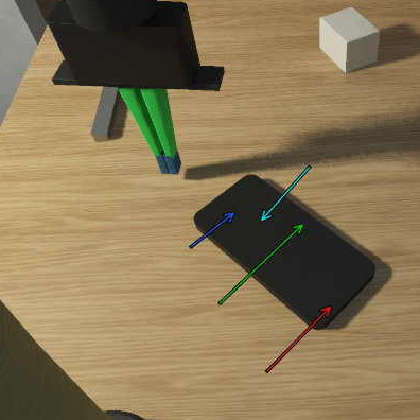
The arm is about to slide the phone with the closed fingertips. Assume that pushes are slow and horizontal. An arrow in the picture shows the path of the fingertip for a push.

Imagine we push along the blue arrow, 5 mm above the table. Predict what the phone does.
It slides, and turns clockwise by about 20° (seen from above).

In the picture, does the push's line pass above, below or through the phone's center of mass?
Above it

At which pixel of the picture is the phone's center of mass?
(281, 244)

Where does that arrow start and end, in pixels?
From (190, 247) to (233, 213)
